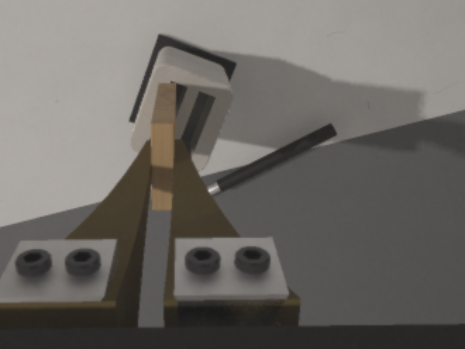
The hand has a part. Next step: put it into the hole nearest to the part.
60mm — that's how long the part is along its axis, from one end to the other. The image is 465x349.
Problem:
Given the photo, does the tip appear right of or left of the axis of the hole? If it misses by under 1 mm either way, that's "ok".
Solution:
ok
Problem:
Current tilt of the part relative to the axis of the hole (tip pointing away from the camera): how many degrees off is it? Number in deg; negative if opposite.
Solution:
1
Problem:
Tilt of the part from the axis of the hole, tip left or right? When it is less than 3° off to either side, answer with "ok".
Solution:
ok
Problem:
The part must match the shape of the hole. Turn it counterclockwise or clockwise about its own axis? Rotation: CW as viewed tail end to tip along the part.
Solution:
clockwise
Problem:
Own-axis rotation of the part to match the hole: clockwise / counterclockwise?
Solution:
clockwise
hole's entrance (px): (167, 115)
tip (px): (167, 116)
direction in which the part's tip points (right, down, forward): [0.00, -0.35, 0.94]
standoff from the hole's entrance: 1 mm
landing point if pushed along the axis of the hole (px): (167, 116)
